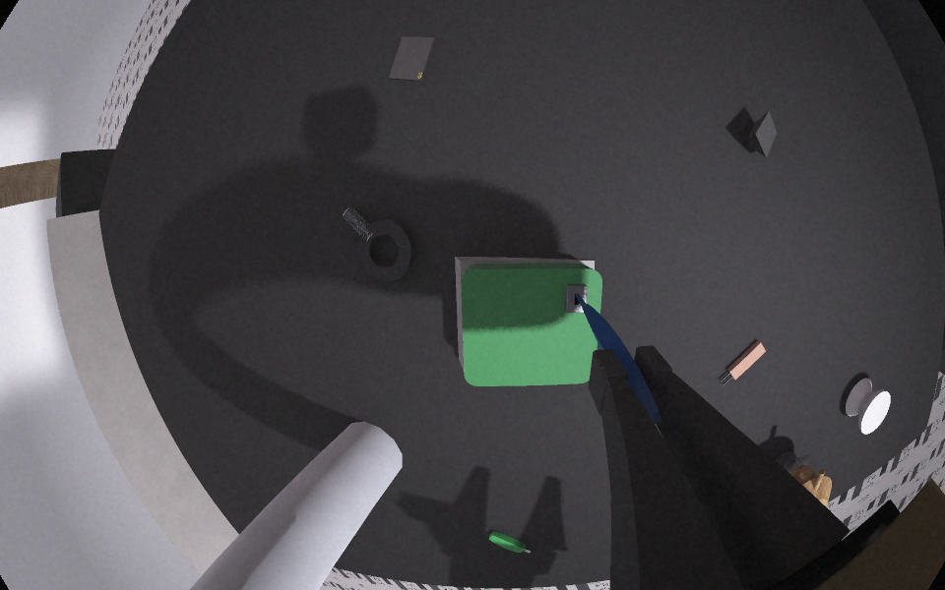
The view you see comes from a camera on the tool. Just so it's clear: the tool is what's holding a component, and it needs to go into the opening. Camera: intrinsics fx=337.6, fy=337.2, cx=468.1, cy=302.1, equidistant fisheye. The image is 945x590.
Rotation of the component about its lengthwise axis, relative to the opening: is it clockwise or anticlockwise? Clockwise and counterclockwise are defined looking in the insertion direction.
Anticlockwise

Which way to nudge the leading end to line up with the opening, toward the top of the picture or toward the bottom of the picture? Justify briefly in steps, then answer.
Leading end at (578, 297), opening at (577, 299)
Gap along the axis ≈ 0.5 mm
Pushed straight in, it lands at (578, 297)
Its miss has a component of 2.3 px toward the top of the picture
Scale that way ≈ 1.99 px/mm
Offset = 2.3 / 1.99 = 1.2 mm
So: Down

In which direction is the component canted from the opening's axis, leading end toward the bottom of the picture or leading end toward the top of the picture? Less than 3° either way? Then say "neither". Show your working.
Leading end at (578, 297)
50 mm back along its center line: (612, 347)
If it were straight, that would be at (614, 332)
The difference has a component of 15.9 px toward the bottom of the picture
At about 2.66 px/mm, that's 15.9 / 2.66 = 6.0 mm
Its rear end leans asin(6.0 / 50) = 7° that way, so its leading end points toward the top of the picture
So: Up

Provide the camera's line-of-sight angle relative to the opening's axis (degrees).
21°

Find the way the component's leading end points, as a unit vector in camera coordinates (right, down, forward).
[0.05, -0.37, 0.93]
